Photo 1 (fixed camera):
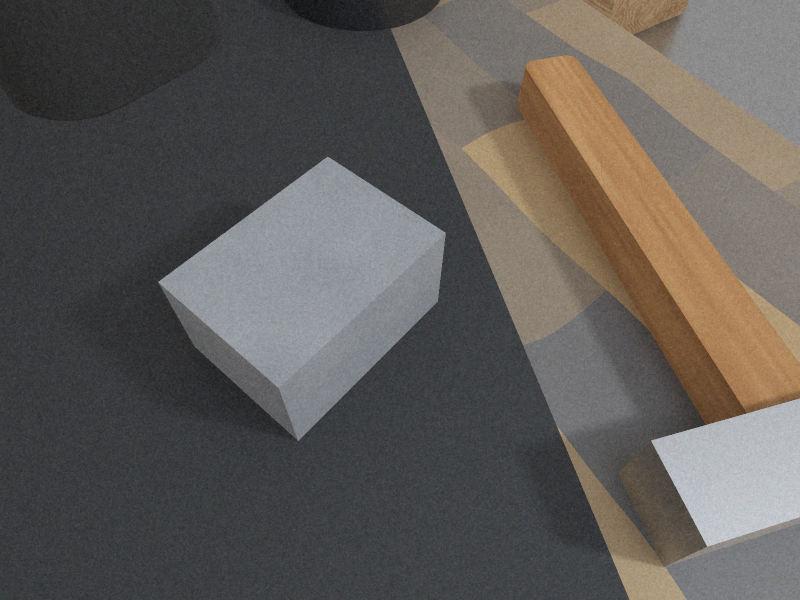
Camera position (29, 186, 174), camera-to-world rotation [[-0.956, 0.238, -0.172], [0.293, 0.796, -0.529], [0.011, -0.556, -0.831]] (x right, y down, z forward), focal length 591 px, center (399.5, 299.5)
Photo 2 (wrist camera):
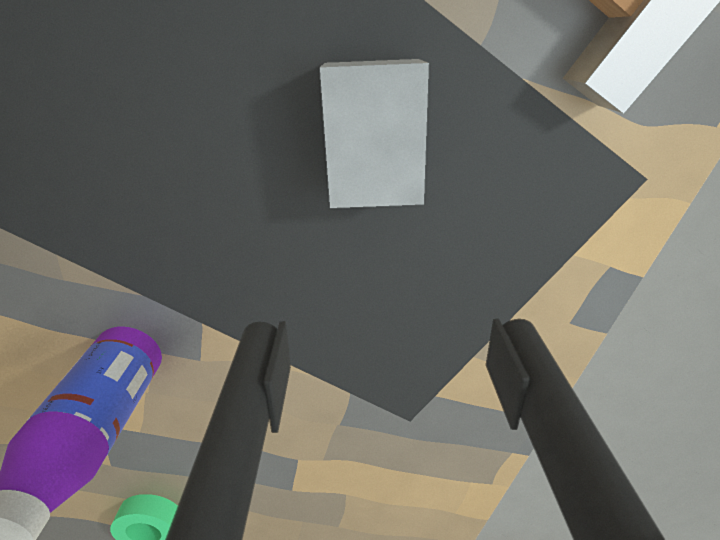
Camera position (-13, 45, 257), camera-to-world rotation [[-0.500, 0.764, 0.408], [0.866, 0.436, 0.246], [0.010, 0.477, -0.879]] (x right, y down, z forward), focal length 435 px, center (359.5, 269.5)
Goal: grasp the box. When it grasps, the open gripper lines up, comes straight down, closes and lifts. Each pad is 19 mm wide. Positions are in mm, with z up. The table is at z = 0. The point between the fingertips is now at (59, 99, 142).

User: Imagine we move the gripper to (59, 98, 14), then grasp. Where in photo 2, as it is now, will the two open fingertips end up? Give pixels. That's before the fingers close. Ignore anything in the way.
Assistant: (317, 206) and (430, 205)

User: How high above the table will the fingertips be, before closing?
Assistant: 14 mm

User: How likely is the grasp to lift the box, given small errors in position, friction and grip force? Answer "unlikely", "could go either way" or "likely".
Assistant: could go either way

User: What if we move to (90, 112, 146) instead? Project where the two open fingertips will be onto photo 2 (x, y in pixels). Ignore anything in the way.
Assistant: (282, 426) and (467, 424)

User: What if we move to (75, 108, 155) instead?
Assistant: (290, 413) and (493, 411)
